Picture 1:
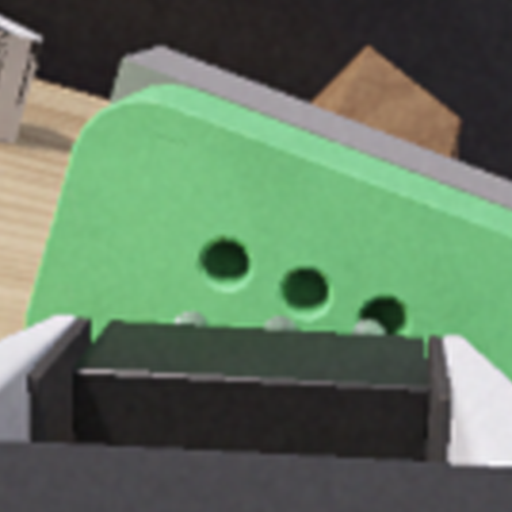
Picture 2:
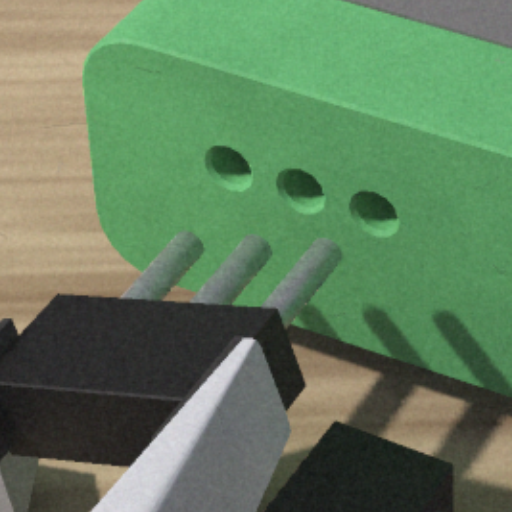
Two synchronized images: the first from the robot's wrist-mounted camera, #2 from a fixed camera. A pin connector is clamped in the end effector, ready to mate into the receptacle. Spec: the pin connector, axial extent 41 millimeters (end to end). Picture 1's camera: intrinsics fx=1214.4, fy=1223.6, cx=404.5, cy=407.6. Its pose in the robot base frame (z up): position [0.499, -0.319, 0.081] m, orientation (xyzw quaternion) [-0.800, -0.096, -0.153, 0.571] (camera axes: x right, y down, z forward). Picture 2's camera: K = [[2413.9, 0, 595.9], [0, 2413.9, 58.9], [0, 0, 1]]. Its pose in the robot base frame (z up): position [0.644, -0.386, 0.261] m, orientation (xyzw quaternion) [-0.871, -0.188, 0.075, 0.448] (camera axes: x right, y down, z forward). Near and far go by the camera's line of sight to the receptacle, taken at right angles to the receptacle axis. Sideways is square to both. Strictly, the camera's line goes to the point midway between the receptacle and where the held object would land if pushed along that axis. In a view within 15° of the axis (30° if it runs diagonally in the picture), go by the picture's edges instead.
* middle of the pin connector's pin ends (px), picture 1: [280, 332]
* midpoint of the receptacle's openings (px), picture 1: [305, 293]
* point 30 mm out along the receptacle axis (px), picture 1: [291, 353]
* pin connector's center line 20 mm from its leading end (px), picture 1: [267, 377]
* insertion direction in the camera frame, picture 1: [-0.02, -0.33, 0.94]
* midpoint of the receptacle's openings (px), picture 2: [300, 191]
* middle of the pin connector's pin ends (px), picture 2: [257, 247]
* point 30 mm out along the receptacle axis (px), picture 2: [193, 316]
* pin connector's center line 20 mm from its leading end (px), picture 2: [185, 333]
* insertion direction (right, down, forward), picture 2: [0.39, -0.53, 0.75]
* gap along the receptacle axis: 9.7 mm
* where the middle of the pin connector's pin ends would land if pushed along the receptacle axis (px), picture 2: [291, 208]
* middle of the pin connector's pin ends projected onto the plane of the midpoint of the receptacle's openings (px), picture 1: [285, 314]

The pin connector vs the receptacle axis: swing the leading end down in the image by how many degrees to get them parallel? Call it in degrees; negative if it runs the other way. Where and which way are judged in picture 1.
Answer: 0

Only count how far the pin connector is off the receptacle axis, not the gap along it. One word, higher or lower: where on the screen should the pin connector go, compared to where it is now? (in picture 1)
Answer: higher

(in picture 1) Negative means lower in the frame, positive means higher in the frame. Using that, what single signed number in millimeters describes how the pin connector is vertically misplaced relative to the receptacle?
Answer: -3.0 mm

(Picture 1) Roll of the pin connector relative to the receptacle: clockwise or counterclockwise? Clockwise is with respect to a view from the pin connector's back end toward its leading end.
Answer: counterclockwise
